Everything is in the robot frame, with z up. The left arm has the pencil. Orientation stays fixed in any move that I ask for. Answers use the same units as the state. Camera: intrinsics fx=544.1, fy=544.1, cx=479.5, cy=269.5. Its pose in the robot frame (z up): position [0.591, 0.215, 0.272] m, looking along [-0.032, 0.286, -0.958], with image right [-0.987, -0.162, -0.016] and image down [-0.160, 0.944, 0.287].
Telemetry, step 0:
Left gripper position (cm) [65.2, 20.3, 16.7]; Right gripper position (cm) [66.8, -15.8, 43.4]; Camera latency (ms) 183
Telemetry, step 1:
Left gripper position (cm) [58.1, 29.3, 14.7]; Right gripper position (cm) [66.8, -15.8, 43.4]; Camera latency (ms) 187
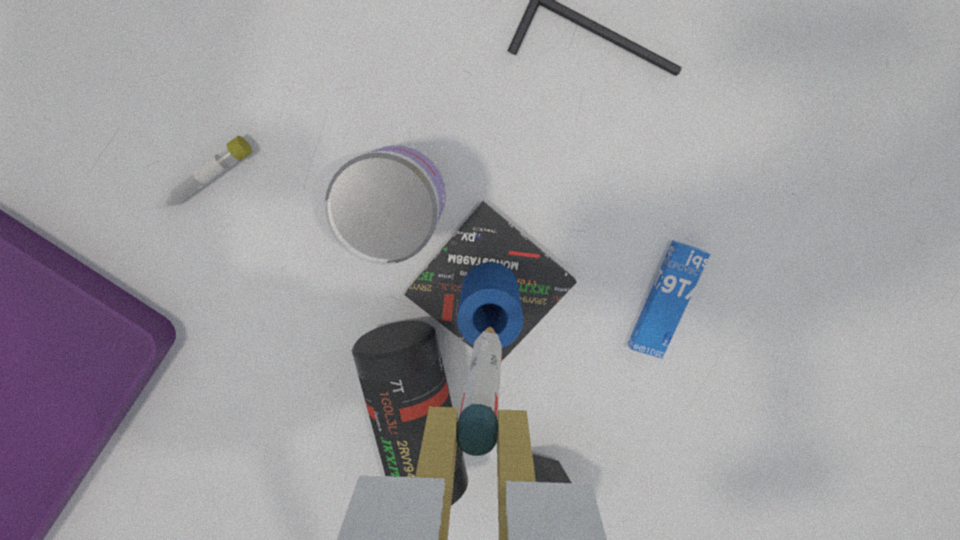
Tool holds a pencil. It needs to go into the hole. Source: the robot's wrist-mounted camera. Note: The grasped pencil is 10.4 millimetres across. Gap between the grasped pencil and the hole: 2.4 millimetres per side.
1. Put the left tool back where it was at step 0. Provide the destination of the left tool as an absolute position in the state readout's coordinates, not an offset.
[65.2, 20.3, 16.7]
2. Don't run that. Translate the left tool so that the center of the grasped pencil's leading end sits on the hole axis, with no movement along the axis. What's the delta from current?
[0.0, 0.1, 0.0]
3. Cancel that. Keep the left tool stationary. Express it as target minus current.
[0.0, 0.0, 0.0]
